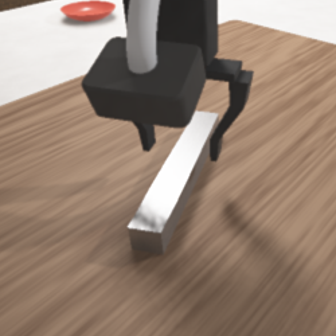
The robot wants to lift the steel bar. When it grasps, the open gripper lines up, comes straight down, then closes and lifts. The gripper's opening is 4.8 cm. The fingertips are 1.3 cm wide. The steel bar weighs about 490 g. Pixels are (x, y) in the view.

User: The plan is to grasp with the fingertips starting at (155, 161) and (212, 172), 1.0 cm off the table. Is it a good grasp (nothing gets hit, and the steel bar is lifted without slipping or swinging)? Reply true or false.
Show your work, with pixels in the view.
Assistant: Way in: clear.
The fingers overlap it by 0.9 cm from their tips.
Width at the pads: 2.1 cm
Once gripped, the pads press on it head-on.
Weight: about 490 g
Center of mass: (182, 169), 0.3 cm horizontally from the middle of where it's gripped
The pads can hold that.
Answer: true
